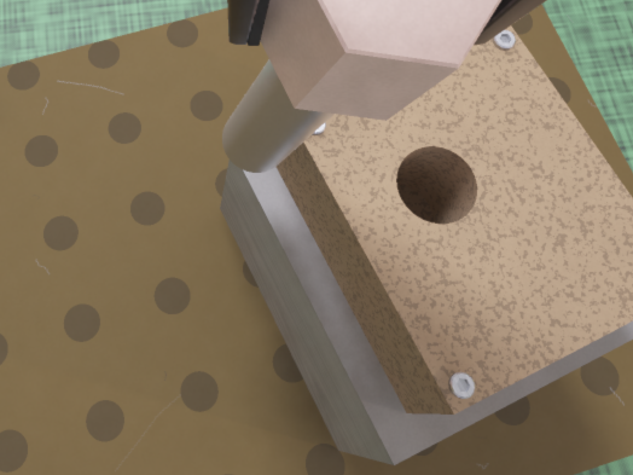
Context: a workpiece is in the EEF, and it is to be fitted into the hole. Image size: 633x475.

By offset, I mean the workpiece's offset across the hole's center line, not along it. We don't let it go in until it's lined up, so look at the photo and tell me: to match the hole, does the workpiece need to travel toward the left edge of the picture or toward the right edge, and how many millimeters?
Toward the right edge, 54.1 mm
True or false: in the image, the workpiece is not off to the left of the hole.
False
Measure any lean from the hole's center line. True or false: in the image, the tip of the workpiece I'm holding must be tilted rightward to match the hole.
True
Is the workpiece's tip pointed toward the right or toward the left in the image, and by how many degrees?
Toward the left, 7°
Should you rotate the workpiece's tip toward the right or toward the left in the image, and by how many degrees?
Toward the right, 7°
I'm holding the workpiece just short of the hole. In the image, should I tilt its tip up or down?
Down
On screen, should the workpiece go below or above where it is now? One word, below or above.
below
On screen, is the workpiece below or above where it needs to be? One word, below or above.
above
